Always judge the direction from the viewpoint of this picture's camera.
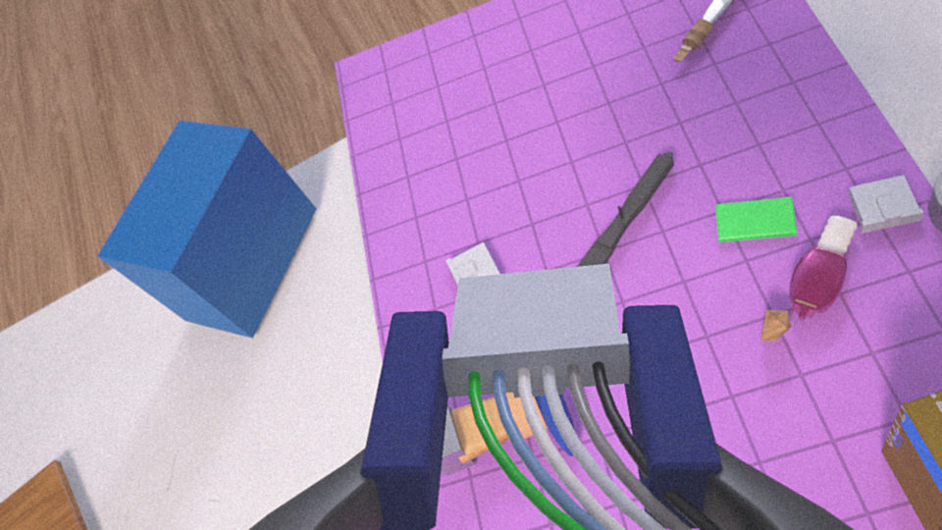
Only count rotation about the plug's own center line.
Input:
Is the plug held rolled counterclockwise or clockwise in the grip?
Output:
Counterclockwise
